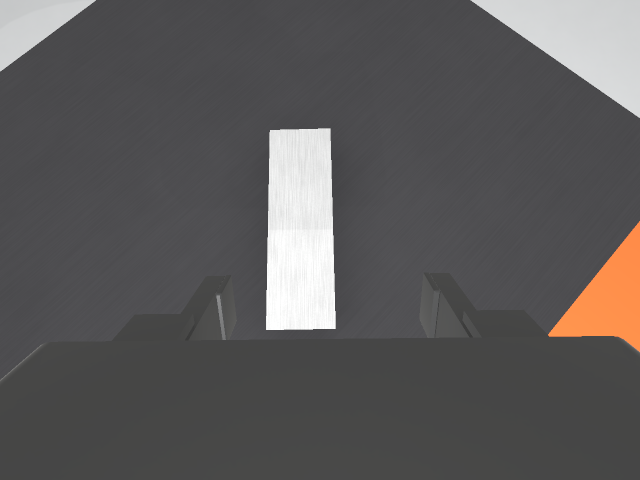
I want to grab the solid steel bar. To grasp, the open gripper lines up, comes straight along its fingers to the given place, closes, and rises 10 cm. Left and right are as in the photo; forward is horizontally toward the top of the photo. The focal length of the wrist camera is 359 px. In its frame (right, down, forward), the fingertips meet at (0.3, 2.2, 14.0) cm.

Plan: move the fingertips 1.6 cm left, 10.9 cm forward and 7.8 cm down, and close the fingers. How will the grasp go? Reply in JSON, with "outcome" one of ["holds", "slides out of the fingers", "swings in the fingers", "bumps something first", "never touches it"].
{"outcome": "swings in the fingers"}

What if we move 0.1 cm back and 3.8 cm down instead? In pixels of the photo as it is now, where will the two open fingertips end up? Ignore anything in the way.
(253, 306) and (401, 304)

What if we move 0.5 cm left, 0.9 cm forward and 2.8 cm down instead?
(240, 283) and (394, 281)
